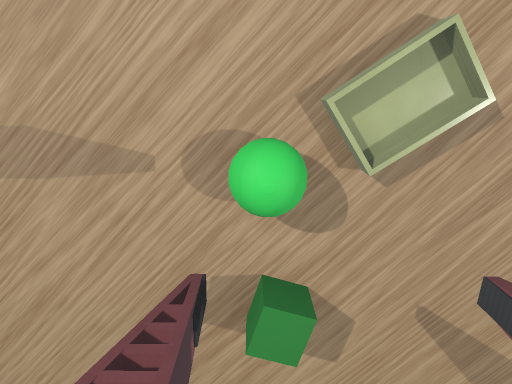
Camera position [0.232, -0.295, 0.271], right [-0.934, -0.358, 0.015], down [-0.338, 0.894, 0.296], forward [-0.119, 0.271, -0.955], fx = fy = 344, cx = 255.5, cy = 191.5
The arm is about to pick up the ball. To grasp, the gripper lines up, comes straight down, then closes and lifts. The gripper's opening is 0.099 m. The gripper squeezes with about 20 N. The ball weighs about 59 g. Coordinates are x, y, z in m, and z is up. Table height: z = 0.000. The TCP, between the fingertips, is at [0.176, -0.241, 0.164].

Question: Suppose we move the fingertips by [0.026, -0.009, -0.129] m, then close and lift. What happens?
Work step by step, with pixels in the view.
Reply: Open fingertips: [197, 162] and [338, 164]
Their height above the table: 0.034 m
Way in: clear.
The fingers overlap it by 0.022 m from their tips.
Width at the pads: 0.053 m
Once gripped, the pads press on it about 20° from head-on.
Weight: about 59 g
Center of mass: [267, 177], 0.012 m horizontally from the middle of where it's gripped
The pads can hold that.
Answer: It's held firmly, and lifts cleanly.

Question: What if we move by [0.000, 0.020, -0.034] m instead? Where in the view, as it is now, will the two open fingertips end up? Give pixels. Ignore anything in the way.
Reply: [201, 282] and [411, 284]

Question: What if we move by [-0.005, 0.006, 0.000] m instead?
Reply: [214, 305] and [482, 307]

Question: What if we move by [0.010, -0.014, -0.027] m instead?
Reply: [203, 216] and [437, 219]
